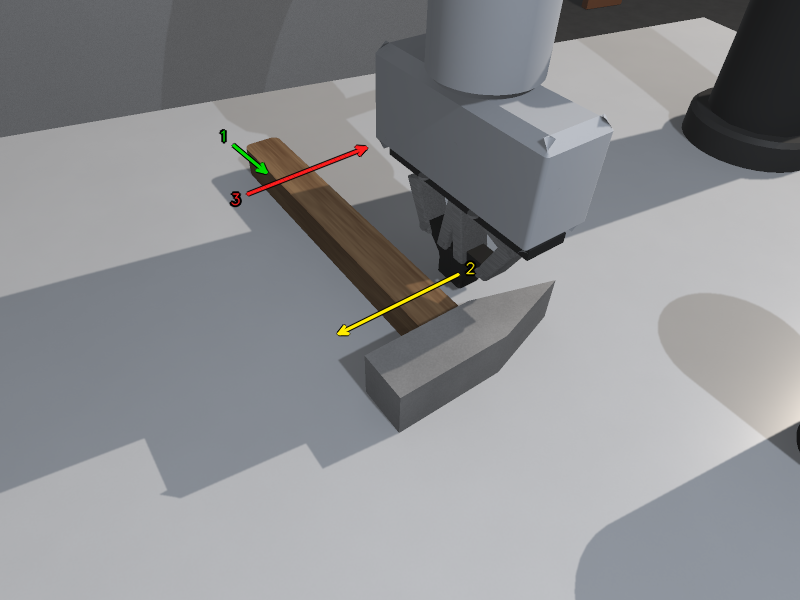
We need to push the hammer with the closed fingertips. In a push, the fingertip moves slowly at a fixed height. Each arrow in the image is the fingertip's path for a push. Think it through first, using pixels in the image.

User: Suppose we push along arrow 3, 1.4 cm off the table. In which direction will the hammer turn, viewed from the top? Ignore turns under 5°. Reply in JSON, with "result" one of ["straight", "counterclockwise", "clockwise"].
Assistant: Center of mass: (439, 335)
Path: (248, 193) to (365, 148)
Looking along the push, its line passes 14.4 cm left of the center of mass.
Pushing on the left turns it clockwise.
Answer: {"result": "clockwise"}
